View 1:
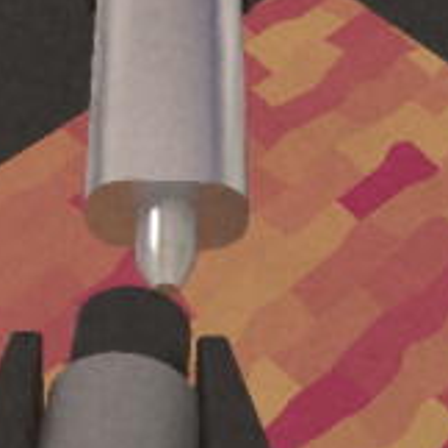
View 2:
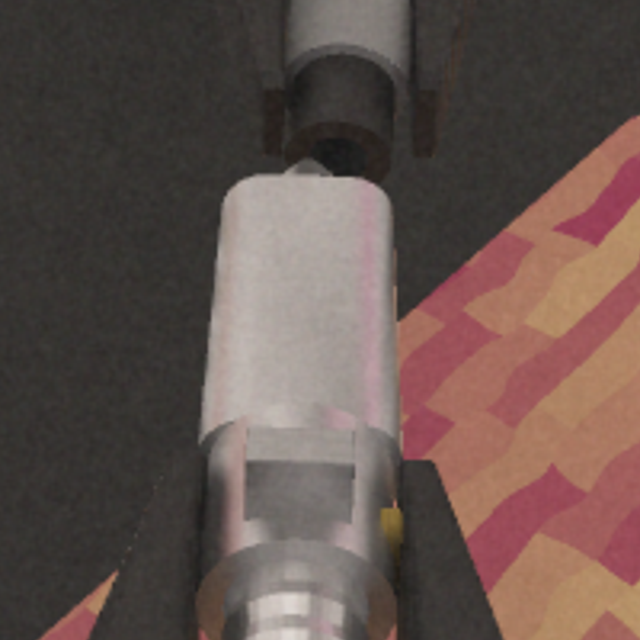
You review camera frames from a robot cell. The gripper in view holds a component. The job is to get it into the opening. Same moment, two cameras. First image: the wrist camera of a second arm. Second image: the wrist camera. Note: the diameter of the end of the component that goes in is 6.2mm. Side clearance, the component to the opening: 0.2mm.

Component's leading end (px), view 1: (165, 290)
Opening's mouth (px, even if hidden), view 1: (133, 329)
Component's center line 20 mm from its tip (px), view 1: (167, 138)
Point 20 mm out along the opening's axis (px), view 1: (148, 200)
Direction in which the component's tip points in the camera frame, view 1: [-0.05, 0.71, -0.70]
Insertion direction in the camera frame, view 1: [-0.11, 0.54, -0.84]
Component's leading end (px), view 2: (308, 169)
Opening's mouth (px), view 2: (337, 158)
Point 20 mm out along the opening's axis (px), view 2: (324, 305)
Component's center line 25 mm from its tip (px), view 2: (304, 323)
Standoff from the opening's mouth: 0.37 cm
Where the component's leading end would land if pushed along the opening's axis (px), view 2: (311, 144)
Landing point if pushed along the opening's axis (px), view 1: (163, 316)

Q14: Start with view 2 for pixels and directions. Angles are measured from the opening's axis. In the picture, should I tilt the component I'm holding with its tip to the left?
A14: No

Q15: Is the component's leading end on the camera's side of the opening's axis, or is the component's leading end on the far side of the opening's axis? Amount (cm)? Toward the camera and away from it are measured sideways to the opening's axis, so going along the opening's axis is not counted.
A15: 0.19 cm to the camera's side

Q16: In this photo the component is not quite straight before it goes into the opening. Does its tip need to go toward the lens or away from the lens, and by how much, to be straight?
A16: Toward the lens, 12.5°

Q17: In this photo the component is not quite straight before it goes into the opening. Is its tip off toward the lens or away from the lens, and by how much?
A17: Away from the lens, 12.5°
